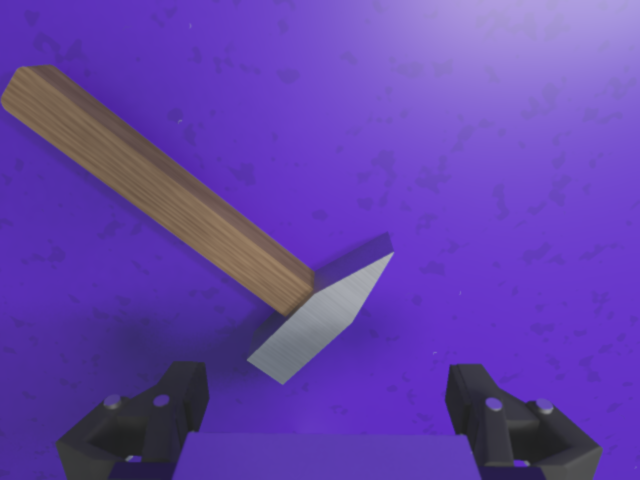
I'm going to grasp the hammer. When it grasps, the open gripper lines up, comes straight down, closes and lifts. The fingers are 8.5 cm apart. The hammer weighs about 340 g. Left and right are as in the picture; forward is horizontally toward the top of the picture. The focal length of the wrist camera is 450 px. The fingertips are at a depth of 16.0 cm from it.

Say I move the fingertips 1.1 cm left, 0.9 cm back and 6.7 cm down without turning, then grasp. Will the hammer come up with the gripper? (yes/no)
yes
